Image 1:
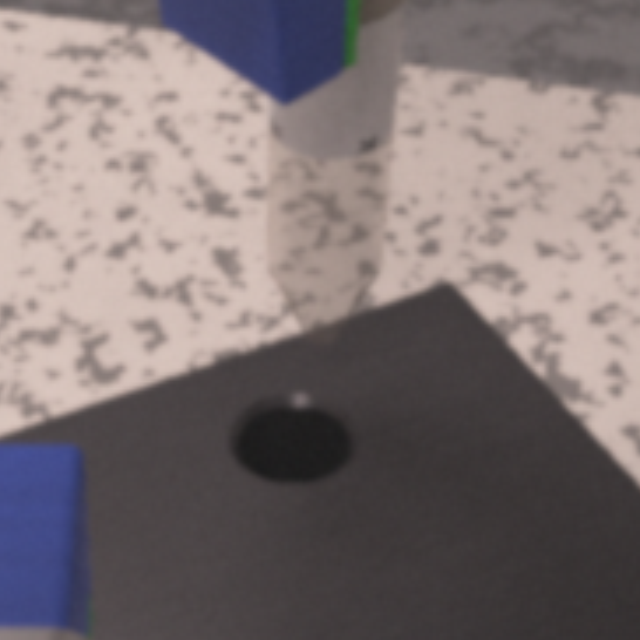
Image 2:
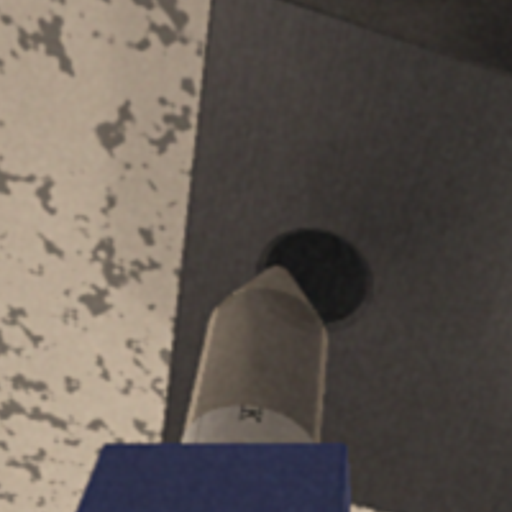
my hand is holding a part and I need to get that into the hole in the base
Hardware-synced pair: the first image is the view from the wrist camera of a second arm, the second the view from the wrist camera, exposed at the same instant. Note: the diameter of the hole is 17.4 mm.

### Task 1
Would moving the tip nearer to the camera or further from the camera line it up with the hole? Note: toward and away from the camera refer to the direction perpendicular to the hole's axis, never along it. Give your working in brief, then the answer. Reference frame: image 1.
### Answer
Image 1: tip at (320, 335), hole at (293, 438)
Image 2: tip at (277, 278), hole at (315, 283)
Let g be the gap along the axis, d the offset away from image 1's camera, and s the offset to the right in image 1
s ≈ 3.9 mm
In image 1 it looks 15.0 mm out along the axis: 0.73 g + 0.68 d - 0.01 s = 15.0
In image 2 it looks -5.5 mm across the axis (right is positive): -0.89 d + 0.46 s = -5.5
Solving: g = 13.0 mm, d = 8.2 mm
=> nearer
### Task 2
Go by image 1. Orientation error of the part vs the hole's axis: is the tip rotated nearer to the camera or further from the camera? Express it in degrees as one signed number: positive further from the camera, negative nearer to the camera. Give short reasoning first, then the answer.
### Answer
If it were straight, the part would be seen about 51° from end-on
It's seen about 46° from end-on
Its tail end leans 51 - 46 = 5° nearer to the camera, so its tip points further from the camera
=> 5
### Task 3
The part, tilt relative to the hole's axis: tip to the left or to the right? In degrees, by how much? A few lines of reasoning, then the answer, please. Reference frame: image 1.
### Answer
Tip at (320, 335)
30 mm back along its center line: (328, 169)
If it were straight, that would be at (322, 159)
The difference has a component of 6.5 px to the right
At about 7.51 px/mm, that's 6.5 / 7.51 = 0.9 mm
Its tail end leans asin(0.9 / 30) = 2° that way, so its tip points to the left
=> left, 2 deg
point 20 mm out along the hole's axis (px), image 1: (293, 333)
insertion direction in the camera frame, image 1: [0.06, 0.64, 0.76]
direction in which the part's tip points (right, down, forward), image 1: [0.03, 0.59, 0.81]
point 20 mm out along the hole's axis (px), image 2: (297, 355)
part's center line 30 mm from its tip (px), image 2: (256, 413)
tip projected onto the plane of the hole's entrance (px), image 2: (290, 235)
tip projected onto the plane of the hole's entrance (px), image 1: (319, 401)
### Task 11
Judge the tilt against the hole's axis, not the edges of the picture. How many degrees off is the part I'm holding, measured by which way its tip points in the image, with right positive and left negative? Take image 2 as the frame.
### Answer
-5°
